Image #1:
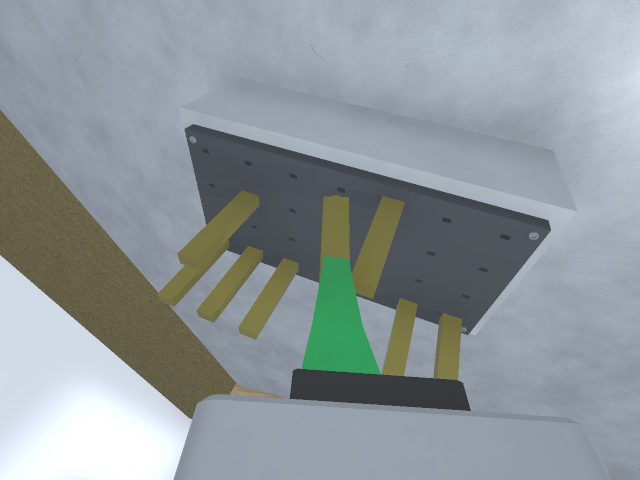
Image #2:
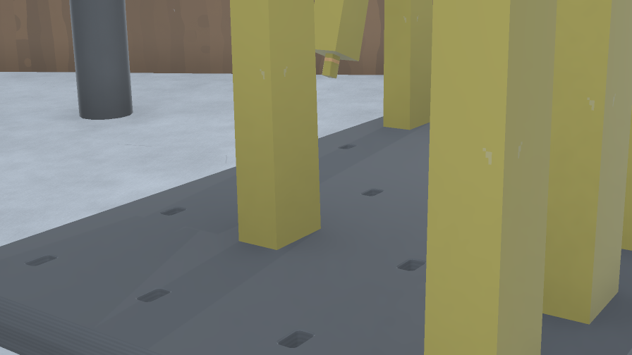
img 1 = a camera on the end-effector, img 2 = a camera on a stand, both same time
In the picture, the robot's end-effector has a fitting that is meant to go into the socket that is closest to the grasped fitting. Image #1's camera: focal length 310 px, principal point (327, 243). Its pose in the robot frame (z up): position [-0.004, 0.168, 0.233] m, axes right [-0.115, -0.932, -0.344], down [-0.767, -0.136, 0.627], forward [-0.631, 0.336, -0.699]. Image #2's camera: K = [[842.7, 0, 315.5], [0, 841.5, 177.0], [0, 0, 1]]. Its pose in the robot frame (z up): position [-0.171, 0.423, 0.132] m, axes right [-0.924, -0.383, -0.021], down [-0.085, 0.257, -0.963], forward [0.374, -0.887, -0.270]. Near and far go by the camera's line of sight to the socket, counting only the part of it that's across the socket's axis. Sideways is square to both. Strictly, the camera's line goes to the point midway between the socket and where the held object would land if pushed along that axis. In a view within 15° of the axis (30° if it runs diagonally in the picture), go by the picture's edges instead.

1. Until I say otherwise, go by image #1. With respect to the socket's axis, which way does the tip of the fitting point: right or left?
left
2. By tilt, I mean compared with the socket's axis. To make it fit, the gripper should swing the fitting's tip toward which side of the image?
Right
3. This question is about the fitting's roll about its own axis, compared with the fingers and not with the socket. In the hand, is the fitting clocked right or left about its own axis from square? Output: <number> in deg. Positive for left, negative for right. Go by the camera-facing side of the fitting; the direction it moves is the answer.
4
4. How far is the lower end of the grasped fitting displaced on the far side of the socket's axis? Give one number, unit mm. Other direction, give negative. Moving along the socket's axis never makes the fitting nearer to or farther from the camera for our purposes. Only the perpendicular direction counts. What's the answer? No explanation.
-6.9
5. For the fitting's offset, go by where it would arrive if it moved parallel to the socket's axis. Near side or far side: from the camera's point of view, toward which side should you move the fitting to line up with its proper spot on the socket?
Far side
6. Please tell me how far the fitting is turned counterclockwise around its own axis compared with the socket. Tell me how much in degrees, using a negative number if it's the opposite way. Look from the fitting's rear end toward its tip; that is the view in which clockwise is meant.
4
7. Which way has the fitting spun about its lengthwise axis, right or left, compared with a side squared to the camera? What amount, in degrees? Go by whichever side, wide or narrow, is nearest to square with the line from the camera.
Unclear from this view: probably between 7° left and 32° right. A closer look or another angle would help.
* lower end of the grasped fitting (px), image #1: (335, 197)
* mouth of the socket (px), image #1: (340, 190)
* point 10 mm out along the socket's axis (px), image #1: (335, 199)
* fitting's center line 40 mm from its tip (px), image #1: (335, 249)
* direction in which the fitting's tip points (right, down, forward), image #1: [0.03, -0.69, 0.72]
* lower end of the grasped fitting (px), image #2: (329, 76)
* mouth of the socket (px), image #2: (347, 146)
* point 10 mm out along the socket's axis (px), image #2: (347, 107)
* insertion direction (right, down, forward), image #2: [0.02, 0.96, 0.27]
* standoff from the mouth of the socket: 17.1 mm
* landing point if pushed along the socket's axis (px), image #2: (330, 141)
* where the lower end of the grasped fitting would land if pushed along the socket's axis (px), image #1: (345, 181)
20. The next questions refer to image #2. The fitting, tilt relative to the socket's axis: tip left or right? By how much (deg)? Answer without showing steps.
left, 10°
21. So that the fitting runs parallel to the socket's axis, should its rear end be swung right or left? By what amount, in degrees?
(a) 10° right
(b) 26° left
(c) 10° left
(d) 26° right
c
